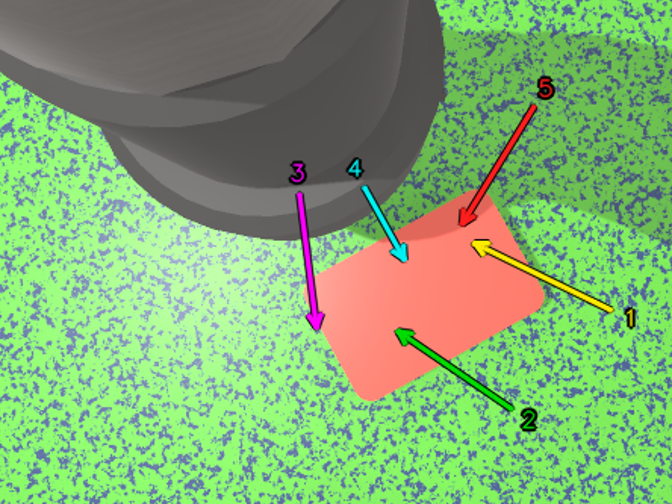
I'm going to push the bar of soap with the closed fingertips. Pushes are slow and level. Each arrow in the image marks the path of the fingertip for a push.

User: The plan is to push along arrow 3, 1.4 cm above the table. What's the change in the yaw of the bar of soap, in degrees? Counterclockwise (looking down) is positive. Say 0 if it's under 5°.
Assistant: 29

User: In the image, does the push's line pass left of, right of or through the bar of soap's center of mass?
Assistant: Left of it

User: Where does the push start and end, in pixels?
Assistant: From [299, 194] to [316, 327]
